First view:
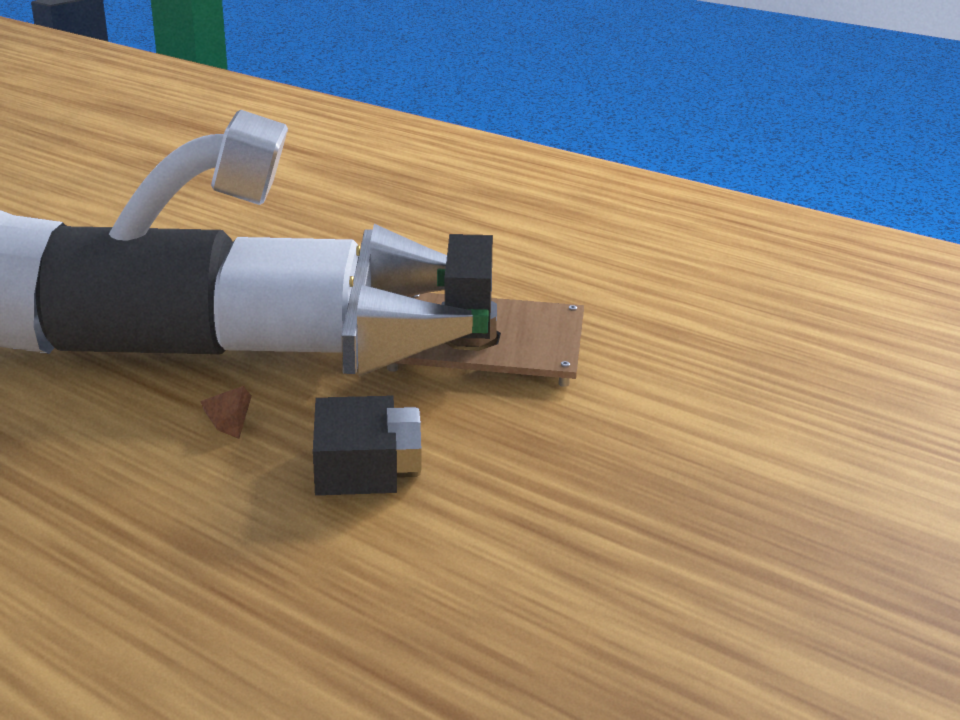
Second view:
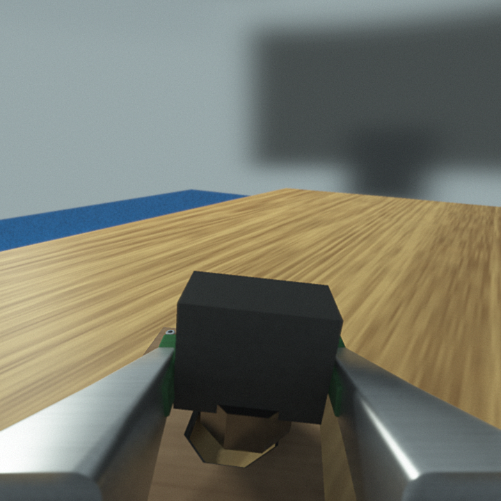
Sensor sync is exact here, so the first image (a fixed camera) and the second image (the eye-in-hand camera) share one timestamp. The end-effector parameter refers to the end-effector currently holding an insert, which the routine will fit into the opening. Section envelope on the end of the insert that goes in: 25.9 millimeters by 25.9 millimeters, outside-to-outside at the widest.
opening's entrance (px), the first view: (470, 336)
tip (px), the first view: (468, 332)
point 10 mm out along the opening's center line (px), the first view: (470, 317)
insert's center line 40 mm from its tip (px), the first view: (469, 257)
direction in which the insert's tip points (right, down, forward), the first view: [-0.01, 0.82, 0.57]
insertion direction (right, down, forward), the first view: [-0.03, 0.88, 0.48]
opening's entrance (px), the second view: (233, 424)
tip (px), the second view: (245, 415)
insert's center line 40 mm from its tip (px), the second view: (260, 297)
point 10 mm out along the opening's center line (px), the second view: (233, 397)
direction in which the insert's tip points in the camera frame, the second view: [-0.10, 0.94, 0.32]
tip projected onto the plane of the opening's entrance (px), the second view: (245, 426)
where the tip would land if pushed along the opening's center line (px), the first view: (468, 339)
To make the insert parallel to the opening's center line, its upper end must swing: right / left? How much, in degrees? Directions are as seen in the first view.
right, 1°
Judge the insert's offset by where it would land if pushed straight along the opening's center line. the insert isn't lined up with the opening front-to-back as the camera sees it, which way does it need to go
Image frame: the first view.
back, away from the camera
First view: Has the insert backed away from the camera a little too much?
No
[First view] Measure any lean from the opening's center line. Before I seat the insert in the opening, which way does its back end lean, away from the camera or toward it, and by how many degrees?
Toward the camera, by 6 degrees.
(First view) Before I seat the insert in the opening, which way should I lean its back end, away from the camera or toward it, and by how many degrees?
Away from the camera, by 6 degrees.
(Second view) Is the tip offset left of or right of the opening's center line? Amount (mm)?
right, 4 mm
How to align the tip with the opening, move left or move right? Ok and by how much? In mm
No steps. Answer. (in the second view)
left, 4 mm
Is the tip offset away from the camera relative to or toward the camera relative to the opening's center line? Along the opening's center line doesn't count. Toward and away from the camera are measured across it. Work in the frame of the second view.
toward
